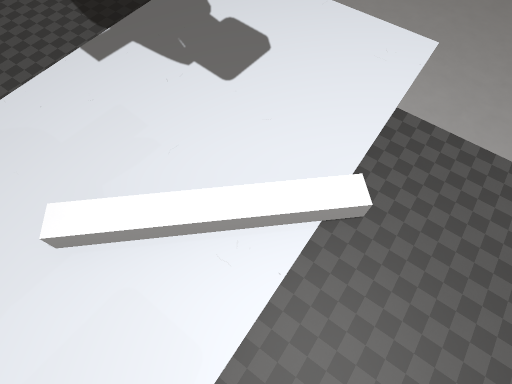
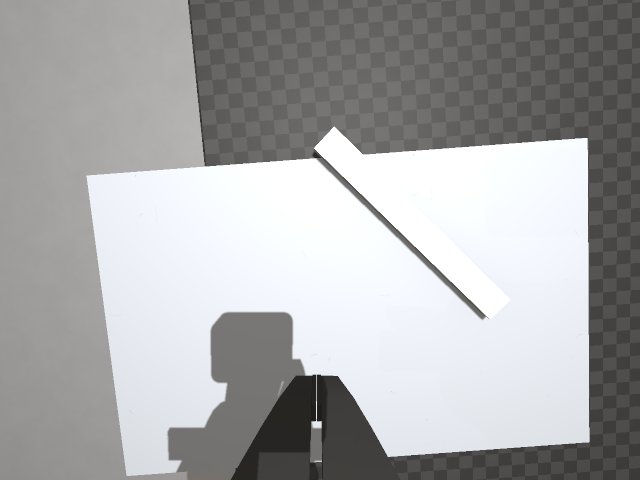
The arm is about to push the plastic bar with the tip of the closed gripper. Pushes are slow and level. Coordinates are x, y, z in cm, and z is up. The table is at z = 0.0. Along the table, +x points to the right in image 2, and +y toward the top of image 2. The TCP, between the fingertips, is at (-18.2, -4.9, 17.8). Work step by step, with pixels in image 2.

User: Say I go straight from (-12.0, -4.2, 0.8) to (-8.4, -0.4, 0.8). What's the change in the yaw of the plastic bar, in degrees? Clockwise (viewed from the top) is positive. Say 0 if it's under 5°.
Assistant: Center of mass: (411, 224)
Path: (396, 272) to (445, 222)
Looking along the push, its line passes 1.7 cm right of the center of mass.
Pushing on the right turns it counterclockwise.
Answer: -23
